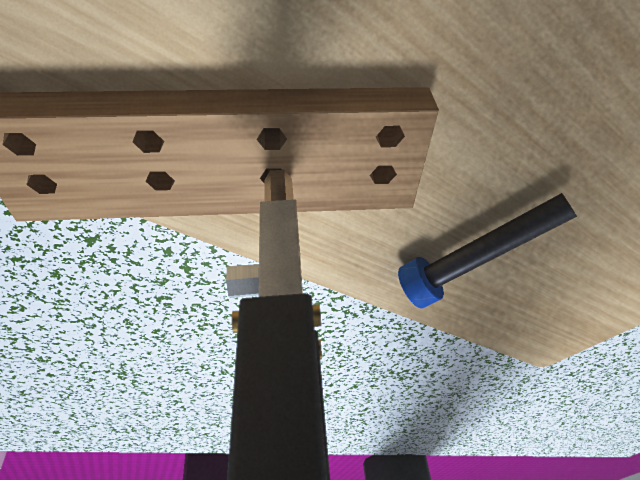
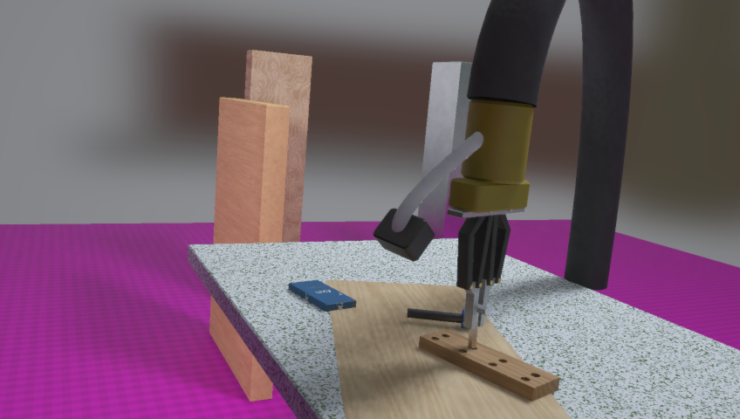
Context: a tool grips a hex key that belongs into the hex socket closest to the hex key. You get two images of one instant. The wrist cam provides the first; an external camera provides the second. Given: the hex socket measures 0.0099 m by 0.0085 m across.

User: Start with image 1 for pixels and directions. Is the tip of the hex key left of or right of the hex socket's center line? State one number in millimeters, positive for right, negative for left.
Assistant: 1.4

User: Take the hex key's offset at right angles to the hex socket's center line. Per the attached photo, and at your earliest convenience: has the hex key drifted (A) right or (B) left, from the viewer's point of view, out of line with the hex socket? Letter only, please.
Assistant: A

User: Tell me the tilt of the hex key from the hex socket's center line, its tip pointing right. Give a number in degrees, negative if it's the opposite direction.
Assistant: -0.7
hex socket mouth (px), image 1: (273, 177)
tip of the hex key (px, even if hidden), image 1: (278, 178)
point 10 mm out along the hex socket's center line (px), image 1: (274, 198)
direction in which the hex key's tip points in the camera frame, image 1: [-0.10, -0.73, 0.68]
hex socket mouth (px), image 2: (473, 347)
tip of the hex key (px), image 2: (472, 347)
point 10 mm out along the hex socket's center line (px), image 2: (474, 338)
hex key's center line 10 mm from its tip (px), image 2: (472, 338)
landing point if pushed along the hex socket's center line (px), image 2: (472, 347)
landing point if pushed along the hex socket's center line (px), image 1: (278, 177)

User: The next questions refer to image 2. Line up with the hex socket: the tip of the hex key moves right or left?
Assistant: right
